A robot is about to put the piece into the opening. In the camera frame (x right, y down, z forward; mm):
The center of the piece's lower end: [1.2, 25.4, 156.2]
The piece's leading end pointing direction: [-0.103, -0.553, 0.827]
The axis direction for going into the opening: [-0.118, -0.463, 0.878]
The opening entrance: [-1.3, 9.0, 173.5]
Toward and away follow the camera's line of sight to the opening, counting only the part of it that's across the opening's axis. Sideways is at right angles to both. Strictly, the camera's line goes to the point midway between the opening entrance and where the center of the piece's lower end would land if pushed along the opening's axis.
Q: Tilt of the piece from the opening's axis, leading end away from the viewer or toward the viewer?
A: Toward
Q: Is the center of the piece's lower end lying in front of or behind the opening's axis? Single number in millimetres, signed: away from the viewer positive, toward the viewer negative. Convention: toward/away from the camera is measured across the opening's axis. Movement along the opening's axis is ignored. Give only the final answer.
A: 6
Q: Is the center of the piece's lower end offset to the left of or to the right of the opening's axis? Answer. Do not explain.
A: Left
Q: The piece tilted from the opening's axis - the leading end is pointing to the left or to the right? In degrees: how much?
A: 1.8° right
